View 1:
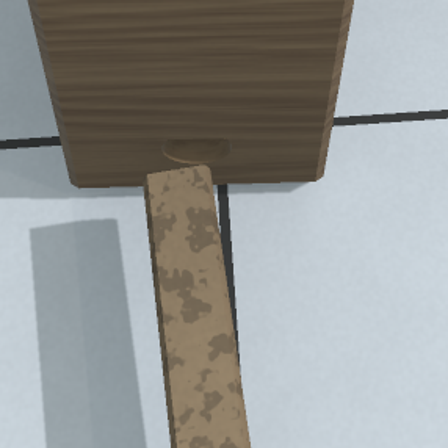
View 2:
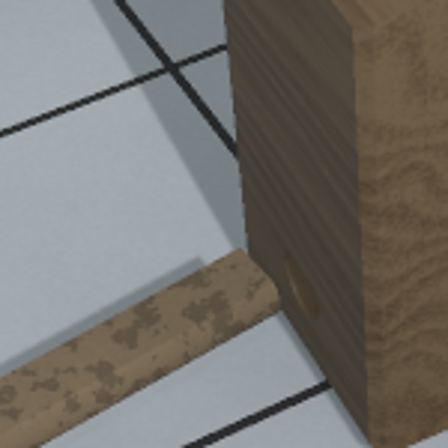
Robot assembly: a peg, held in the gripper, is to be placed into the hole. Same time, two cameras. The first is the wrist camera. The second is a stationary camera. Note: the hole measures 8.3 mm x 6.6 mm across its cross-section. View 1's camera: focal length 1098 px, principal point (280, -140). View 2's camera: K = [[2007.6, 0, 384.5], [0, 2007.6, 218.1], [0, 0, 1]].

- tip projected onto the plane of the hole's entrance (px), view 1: (177, 147)
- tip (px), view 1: (176, 177)
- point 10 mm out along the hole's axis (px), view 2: (214, 318)
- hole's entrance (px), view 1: (197, 148)
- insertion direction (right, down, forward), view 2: [0.89, -0.35, 0.31]
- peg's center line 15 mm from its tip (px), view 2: (135, 348)
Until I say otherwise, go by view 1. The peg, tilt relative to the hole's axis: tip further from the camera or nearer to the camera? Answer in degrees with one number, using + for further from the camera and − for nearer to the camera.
-2.3
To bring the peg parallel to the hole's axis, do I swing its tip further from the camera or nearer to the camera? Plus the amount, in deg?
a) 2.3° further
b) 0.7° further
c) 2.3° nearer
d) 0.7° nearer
a
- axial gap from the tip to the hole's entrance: 3.7 mm
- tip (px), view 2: (259, 279)
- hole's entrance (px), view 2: (301, 284)
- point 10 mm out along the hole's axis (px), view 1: (197, 230)
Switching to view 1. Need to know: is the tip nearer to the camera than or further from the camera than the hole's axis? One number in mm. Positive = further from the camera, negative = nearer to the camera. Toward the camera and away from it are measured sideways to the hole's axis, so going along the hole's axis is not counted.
-0.4
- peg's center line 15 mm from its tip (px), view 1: (193, 309)
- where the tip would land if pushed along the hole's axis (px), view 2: (291, 266)
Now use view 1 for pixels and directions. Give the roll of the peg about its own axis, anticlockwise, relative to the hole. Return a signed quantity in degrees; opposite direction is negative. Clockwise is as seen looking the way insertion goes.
2.6
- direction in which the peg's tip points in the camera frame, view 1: [-0.18, -0.78, 0.60]
